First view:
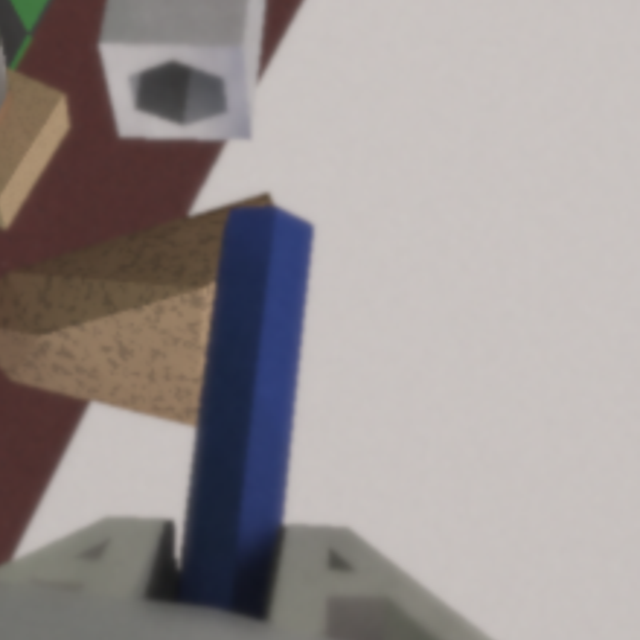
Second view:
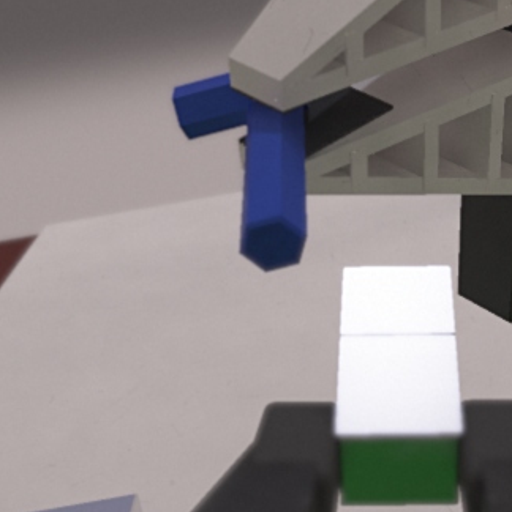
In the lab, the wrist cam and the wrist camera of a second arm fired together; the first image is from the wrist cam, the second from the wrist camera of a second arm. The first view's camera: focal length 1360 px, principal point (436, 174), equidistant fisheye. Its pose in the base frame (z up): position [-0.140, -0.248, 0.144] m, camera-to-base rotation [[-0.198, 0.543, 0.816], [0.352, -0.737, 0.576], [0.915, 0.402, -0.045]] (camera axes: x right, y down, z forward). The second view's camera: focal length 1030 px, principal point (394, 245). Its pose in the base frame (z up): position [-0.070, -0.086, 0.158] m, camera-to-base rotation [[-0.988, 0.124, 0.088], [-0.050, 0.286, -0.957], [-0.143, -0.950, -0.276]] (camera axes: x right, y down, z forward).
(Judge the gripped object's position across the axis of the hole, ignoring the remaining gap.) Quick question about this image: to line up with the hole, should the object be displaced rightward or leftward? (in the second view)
It should be displaced rightward.

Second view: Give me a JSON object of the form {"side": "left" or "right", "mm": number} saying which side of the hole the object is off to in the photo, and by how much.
{"side": "left", "mm": 14.0}

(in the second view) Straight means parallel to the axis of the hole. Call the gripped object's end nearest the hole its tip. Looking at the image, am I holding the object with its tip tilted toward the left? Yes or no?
No

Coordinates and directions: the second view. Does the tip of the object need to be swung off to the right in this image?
No.

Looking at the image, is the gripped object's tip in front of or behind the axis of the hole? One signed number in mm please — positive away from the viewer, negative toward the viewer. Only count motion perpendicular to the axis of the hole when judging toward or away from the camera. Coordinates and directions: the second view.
-4.9

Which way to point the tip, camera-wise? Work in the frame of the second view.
Away from the camera.

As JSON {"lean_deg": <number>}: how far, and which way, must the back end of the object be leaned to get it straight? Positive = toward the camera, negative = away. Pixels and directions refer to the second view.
{"lean_deg": 4}

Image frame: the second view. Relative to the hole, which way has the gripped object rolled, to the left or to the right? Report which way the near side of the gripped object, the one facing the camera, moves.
Left
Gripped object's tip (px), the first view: (268, 223)
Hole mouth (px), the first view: (178, 94)
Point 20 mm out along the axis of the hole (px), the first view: (148, 341)
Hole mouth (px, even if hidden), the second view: (397, 303)
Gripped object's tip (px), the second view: (273, 246)
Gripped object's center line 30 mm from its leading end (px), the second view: (274, 120)
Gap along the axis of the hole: 2.5 mm
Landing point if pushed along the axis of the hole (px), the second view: (271, 261)
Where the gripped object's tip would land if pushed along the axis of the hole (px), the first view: (270, 196)
